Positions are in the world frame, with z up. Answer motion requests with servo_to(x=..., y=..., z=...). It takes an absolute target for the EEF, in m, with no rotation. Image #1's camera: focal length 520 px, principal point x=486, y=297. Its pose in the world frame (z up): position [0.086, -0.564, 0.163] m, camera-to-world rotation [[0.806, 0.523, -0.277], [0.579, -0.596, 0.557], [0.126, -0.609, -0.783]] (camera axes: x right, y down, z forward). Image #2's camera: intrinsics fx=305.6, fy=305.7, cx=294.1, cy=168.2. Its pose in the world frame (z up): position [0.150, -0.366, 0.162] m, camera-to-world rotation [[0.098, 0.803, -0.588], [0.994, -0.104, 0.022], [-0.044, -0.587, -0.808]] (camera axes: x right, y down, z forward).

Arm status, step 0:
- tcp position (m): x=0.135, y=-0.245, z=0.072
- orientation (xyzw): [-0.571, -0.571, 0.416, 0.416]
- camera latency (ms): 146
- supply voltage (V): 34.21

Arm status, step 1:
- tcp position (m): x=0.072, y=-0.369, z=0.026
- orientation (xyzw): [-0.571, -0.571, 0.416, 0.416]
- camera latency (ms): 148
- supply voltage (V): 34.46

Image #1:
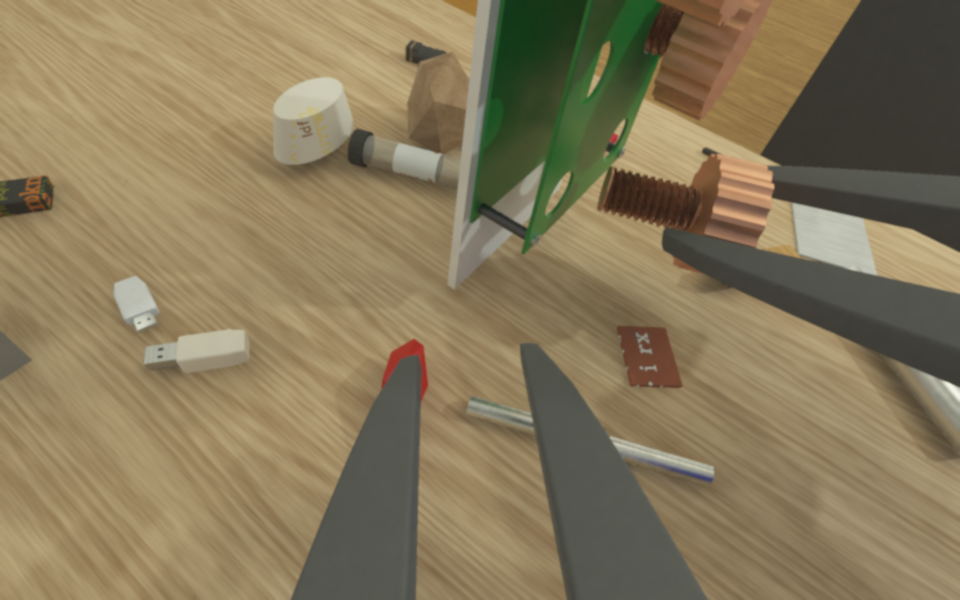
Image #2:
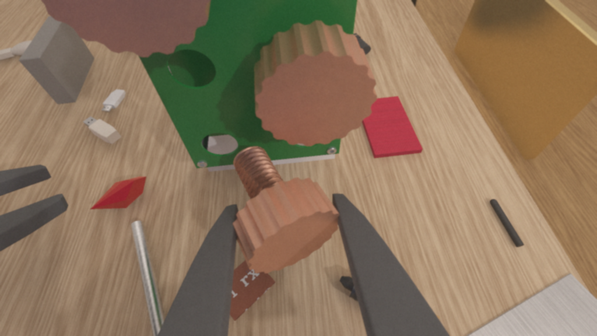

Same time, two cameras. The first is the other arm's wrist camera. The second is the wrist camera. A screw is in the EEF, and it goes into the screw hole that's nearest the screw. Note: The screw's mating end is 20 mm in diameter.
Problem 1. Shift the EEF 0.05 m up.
servo_to(x=0.072, y=-0.369, z=0.076)
